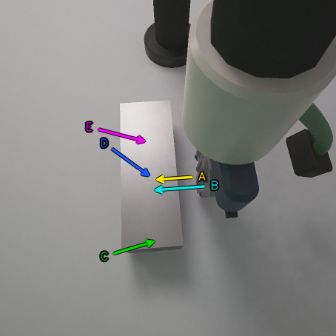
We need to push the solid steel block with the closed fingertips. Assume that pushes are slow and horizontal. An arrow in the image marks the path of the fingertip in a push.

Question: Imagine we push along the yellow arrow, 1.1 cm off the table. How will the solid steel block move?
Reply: It slides along with almost no turn.
